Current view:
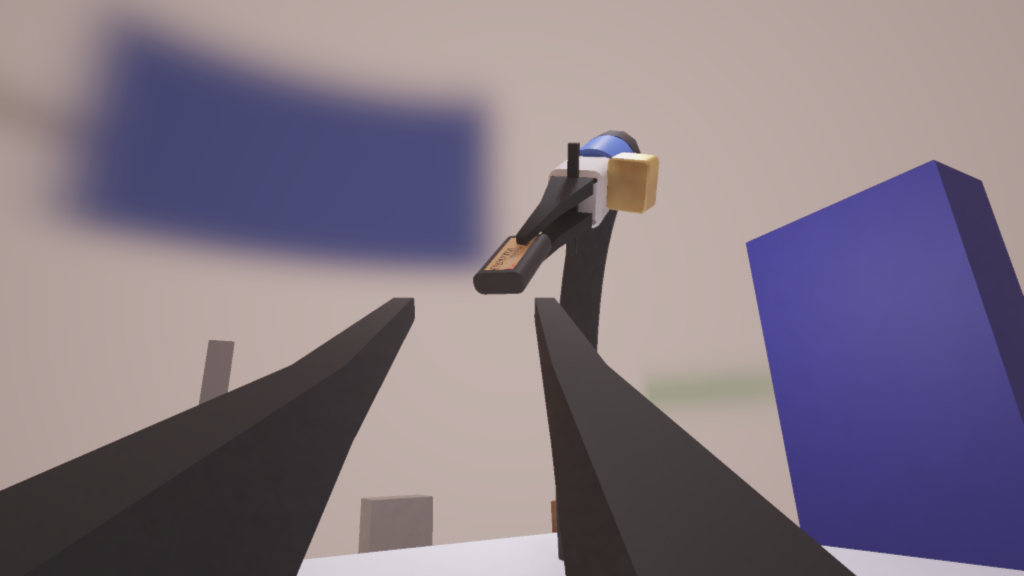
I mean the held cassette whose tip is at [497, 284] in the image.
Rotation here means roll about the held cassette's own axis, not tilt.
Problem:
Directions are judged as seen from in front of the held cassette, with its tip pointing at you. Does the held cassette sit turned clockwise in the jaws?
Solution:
no
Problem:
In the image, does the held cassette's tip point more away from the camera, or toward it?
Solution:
toward
